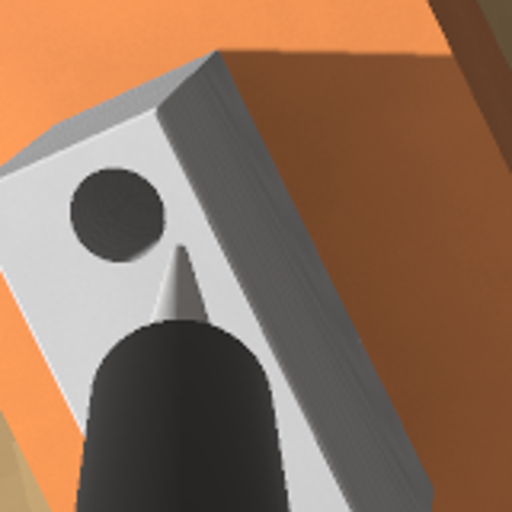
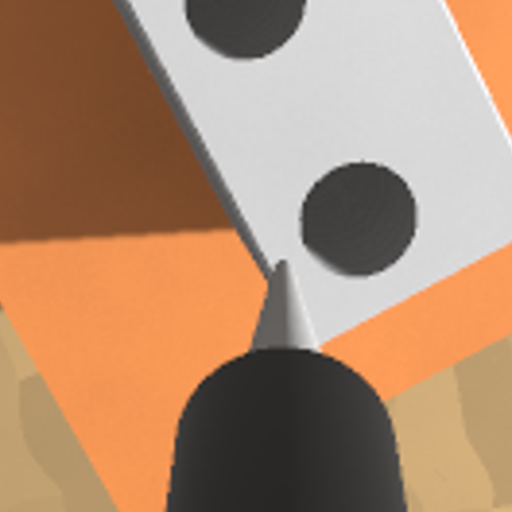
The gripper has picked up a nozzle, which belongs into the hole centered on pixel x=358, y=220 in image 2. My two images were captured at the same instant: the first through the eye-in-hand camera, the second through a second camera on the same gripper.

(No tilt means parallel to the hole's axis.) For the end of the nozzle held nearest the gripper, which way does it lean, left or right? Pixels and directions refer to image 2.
left
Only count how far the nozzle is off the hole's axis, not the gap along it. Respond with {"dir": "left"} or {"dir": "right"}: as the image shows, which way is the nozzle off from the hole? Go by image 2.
{"dir": "left"}
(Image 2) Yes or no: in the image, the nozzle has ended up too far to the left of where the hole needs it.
Yes
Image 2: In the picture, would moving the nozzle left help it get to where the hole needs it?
No
